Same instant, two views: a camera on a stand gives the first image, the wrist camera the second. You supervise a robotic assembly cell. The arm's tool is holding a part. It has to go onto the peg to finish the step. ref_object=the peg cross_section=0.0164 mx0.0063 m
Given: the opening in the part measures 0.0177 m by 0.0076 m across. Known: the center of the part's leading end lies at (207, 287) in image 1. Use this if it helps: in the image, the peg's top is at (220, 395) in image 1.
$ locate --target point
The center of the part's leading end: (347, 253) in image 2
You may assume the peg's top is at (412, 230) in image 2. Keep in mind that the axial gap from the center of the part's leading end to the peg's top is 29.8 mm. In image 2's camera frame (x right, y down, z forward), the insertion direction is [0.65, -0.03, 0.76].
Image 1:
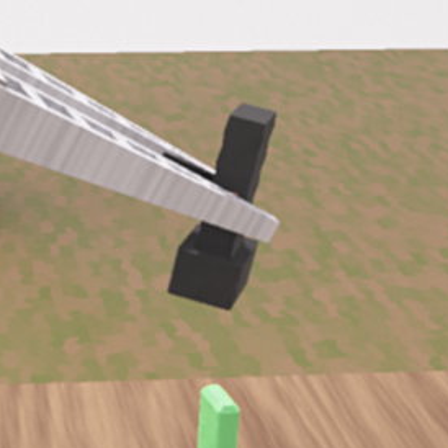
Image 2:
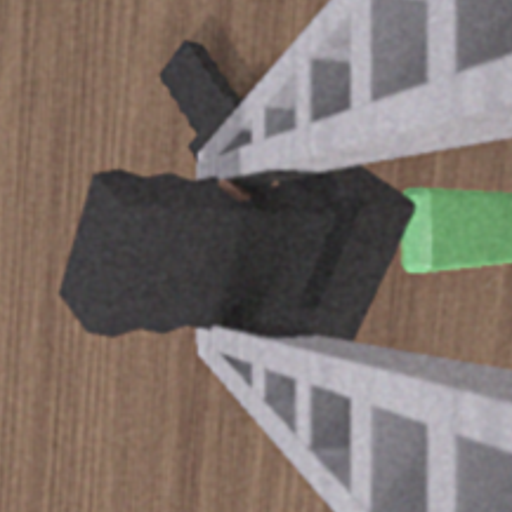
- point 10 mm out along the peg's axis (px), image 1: (222, 361)
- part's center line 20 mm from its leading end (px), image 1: (226, 215)
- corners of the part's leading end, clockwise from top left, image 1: (187, 265), (247, 282), (230, 311), (165, 293)
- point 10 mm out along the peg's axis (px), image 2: (386, 230)
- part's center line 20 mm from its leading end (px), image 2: (253, 253)
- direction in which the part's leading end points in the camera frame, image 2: [0.78, 0.00, 0.62]
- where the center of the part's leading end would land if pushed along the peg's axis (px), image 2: (433, 248)
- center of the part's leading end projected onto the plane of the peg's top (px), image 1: (201, 391)

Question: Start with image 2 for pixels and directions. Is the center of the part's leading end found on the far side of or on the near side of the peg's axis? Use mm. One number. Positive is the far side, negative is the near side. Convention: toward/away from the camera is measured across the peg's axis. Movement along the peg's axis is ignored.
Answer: -4.1

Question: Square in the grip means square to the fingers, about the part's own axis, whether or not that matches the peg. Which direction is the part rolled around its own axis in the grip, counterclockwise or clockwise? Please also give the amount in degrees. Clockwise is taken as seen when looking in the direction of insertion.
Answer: 31 degrees clockwise

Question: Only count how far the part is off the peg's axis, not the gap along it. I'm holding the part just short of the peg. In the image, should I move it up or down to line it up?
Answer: up

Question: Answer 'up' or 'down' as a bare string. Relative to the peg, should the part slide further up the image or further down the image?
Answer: up

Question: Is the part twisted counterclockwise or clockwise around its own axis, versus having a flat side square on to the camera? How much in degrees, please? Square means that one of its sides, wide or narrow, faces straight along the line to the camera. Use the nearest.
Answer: 31 degrees clockwise

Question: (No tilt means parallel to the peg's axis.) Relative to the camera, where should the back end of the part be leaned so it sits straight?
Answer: Toward the camera

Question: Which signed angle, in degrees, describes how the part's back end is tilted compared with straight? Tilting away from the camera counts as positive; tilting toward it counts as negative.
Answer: +11°

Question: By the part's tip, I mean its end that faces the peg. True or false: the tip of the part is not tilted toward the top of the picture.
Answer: True

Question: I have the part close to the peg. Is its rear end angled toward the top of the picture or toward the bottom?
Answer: Top

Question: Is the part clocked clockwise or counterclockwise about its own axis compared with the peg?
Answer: clockwise

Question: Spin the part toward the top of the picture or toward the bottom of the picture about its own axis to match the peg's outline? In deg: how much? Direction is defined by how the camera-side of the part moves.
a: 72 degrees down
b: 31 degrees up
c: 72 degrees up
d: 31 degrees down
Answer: b
